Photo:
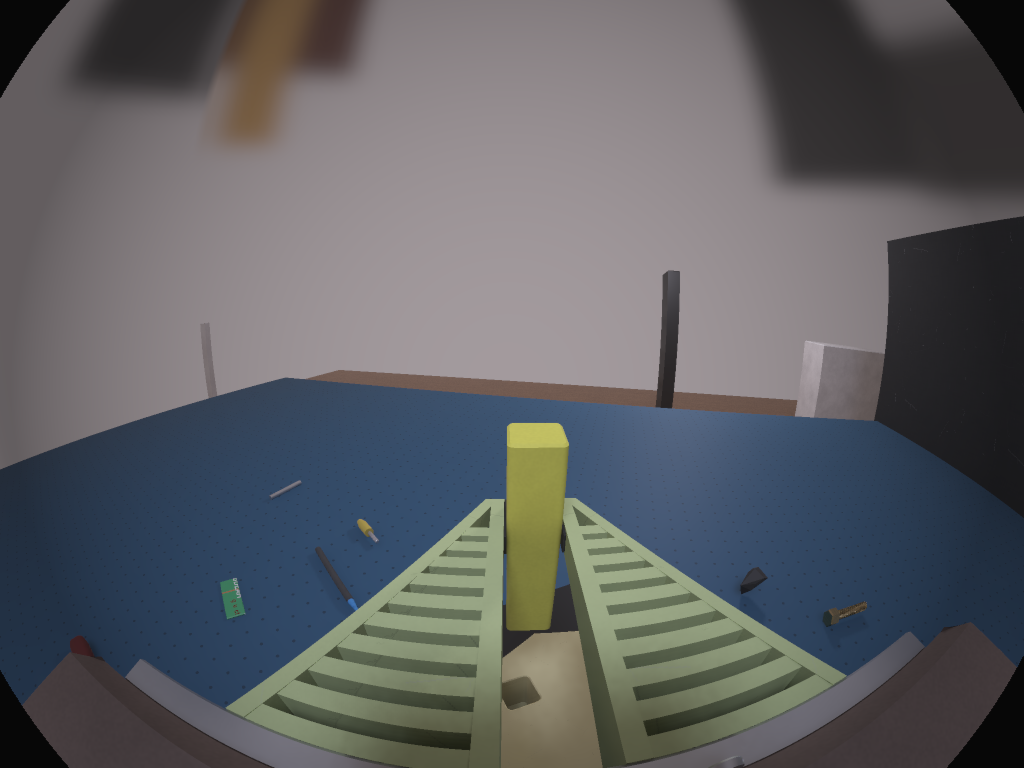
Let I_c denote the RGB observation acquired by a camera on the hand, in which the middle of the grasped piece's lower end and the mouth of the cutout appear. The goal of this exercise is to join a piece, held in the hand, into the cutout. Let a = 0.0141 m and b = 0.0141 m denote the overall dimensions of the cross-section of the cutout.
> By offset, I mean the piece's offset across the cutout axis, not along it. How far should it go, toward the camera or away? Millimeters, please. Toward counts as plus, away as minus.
+1.1 mm
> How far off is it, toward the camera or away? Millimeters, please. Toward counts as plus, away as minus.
-1.1 mm
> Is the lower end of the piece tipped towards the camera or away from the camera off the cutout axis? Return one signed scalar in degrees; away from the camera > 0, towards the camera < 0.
+2.6
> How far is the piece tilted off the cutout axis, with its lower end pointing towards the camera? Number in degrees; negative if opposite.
-2.6
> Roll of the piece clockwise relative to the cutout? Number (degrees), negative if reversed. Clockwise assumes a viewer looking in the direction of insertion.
+22.6
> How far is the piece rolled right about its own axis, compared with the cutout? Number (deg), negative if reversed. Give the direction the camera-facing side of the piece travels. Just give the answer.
-22.6
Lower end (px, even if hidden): (527, 615)
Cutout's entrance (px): (518, 692)
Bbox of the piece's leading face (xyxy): [508, 601, 548, 630]
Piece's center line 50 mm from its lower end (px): (534, 484)
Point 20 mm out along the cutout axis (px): (519, 668)
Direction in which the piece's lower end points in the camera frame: [0.00, 0.97, 0.26]
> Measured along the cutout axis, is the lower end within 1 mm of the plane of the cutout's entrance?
No
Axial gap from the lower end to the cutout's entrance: 51.0 mm
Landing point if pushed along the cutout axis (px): (523, 690)
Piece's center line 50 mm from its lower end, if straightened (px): (532, 479)
